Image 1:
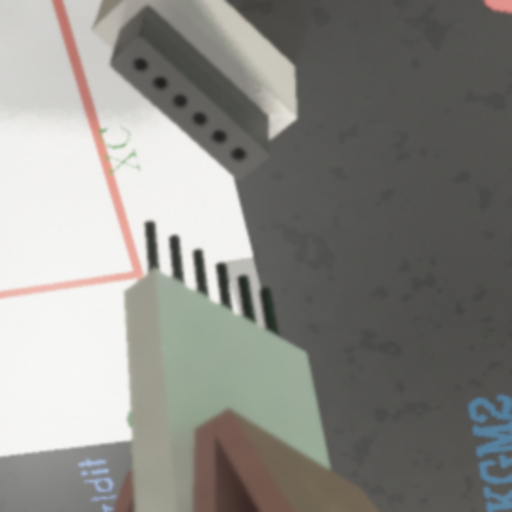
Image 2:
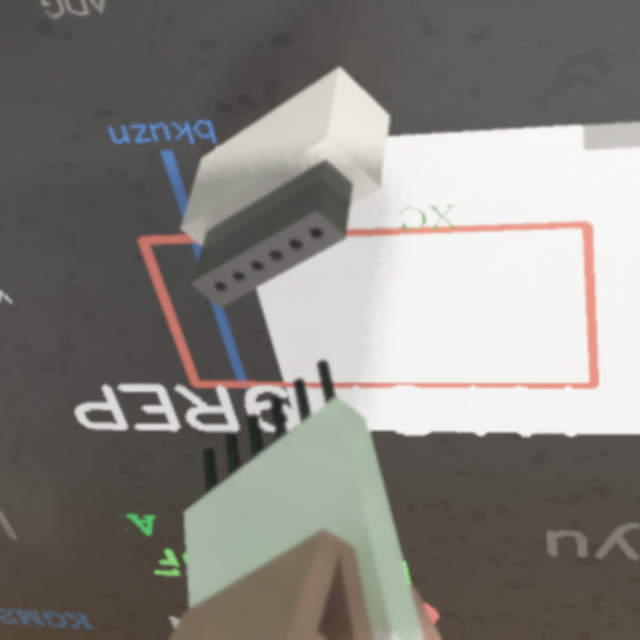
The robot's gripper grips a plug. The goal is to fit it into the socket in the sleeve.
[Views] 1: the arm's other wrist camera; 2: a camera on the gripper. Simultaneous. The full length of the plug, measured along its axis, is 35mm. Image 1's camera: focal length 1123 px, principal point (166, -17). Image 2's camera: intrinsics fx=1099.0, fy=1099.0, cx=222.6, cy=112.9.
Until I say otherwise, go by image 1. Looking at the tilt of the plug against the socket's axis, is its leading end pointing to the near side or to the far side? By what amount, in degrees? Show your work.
If it were straight, the plug would be seen about 36° from end-on
It's seen about 51° from end-on
Its rear end leans 51 - 36 = 15° to the far side, so its leading end points to the near side
Final answer: 15° to the near side
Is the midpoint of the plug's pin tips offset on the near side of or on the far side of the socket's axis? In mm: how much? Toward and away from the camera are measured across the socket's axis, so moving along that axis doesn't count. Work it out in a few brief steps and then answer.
Image 1: leading end at (209, 258), socket at (190, 110)
Image 2: leading end at (264, 409), socket at (266, 261)
Let g be the gap along the axis, d the offset away from image 1's camera, and s the offset to the right in image 1
s ≈ 4.0 mm
In image 1 it looks 15.2 mm out along the axis: 0.49 g + 0.87 d - 0.03 s = 15.2
In image 2 it looks 15.9 mm out along the axis: 0.73 g - 0.02 d - 0.68 s = 15.9
Solving: g = 25.6 mm, d = 3.2 mm
Final answer: 3.2 mm to the far side
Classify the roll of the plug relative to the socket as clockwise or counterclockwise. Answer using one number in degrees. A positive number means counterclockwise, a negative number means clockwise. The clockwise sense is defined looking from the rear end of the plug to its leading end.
0
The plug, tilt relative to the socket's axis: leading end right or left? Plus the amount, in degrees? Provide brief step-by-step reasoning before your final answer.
Leading end at (209, 258)
10 mm back along its center line: (220, 338)
If it were straight, that would be at (204, 320)
The difference has a component of 18.1 px right
At about 10.16 px/mm, that's 18.1 / 10.16 = 1.8 mm
Its rear end leans asin(1.8 / 10) = 10° that way, so its leading end points left
Final answer: 10° left
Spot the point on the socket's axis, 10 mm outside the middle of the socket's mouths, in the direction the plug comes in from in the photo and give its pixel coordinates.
(184, 151)
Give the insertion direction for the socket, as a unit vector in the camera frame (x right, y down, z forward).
[0.08, -0.38, 0.92]
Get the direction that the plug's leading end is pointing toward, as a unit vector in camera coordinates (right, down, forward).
[-0.08, -0.60, 0.79]
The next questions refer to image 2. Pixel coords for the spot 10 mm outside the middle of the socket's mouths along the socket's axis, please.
(253, 319)
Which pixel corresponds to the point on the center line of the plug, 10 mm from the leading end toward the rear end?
(275, 479)
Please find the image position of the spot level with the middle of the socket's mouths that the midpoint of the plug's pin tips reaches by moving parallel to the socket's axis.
(294, 245)
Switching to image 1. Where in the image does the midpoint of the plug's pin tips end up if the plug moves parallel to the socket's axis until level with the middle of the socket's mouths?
(218, 136)
